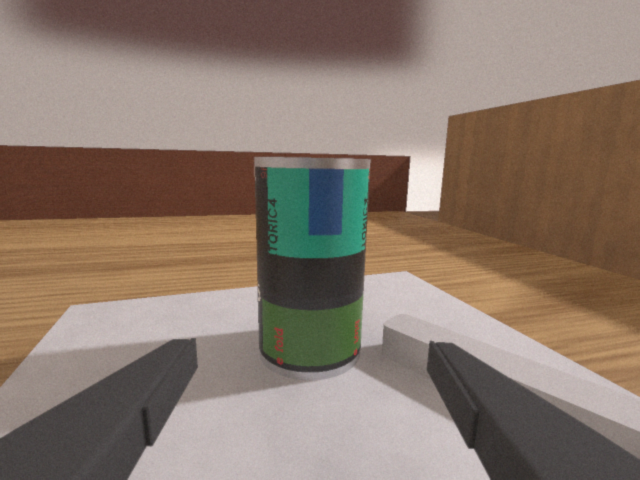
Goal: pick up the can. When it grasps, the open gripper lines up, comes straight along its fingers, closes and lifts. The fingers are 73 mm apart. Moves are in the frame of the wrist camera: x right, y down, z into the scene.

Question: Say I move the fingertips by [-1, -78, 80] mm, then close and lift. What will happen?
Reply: It's held firmly, and lifts cleanly.

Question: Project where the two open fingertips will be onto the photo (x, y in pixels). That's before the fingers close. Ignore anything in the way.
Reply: [248, 163] and [380, 165]

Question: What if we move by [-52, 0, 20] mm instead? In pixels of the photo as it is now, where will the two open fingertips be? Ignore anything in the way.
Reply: [76, 335] and [272, 337]

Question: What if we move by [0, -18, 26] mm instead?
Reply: [221, 284] and [406, 287]

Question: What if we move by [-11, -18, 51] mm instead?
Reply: [212, 277] and [368, 280]

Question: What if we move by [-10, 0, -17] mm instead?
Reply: [137, 373] and [410, 376]
